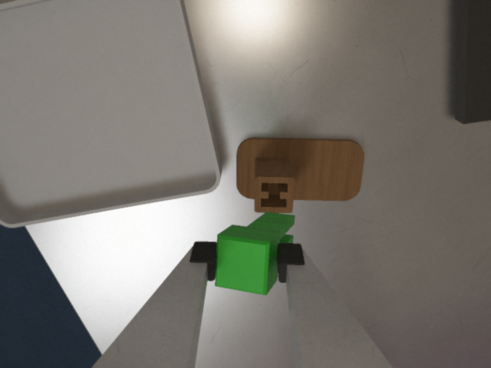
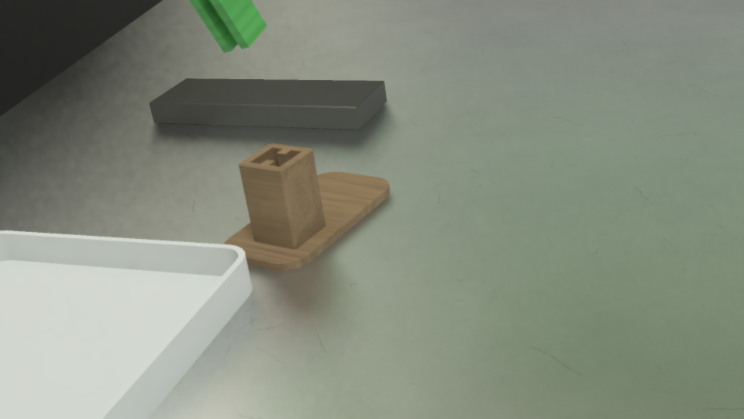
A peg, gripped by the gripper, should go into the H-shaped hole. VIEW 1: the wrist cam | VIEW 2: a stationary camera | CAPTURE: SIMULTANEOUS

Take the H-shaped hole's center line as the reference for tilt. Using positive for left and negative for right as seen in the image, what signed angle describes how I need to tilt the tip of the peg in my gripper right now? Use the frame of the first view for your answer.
15.1°
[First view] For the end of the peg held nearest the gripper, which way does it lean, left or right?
left
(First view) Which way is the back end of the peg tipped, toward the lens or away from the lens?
Toward the lens
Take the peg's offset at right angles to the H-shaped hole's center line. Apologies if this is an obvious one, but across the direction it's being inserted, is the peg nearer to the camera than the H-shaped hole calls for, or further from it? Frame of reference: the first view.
nearer
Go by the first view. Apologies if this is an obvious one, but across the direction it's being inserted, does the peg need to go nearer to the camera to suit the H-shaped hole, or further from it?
further
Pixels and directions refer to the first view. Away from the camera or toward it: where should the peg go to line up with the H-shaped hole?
Away from it
